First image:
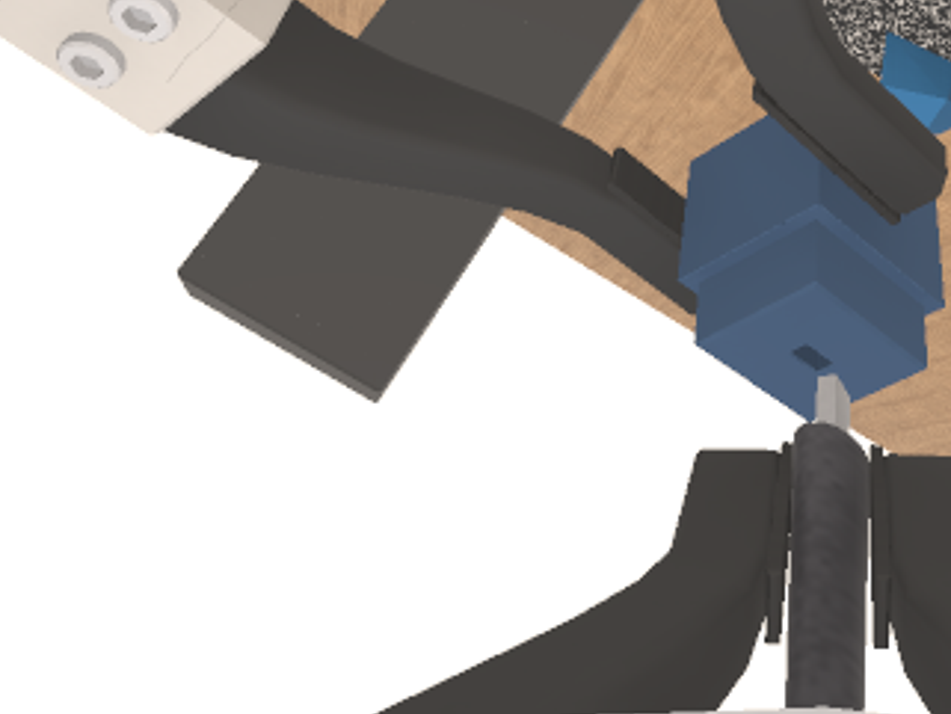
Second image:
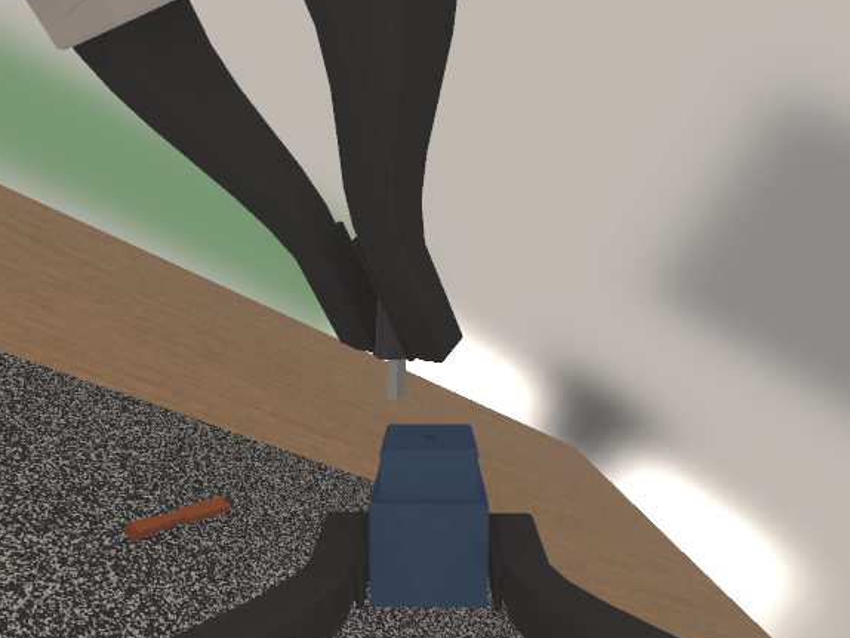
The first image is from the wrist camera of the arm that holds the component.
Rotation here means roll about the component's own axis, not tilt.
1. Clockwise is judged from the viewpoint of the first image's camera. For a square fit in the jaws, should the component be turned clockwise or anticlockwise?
clockwise

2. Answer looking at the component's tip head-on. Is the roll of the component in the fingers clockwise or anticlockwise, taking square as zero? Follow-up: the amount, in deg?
clockwise, 20 degrees

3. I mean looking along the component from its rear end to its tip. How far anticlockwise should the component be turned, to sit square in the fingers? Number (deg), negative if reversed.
-20

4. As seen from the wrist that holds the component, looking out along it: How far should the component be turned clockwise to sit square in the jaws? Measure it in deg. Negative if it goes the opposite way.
20
